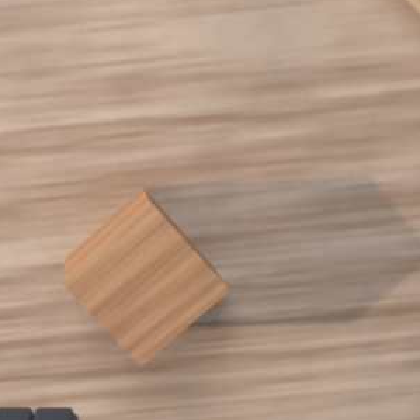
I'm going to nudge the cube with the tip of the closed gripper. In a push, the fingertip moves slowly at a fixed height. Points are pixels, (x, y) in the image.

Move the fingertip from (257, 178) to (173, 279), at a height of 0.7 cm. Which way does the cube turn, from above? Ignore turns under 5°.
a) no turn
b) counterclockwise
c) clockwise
c
